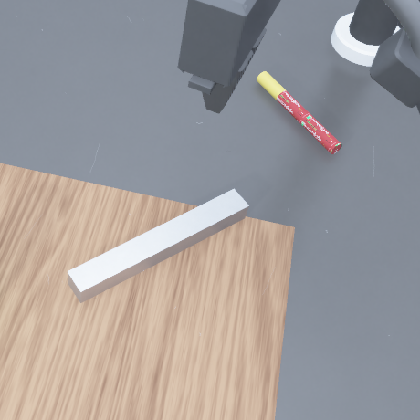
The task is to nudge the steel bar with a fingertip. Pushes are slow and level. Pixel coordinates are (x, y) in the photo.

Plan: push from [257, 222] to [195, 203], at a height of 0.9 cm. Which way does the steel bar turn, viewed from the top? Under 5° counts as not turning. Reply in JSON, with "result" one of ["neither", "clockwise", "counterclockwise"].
{"result": "counterclockwise"}
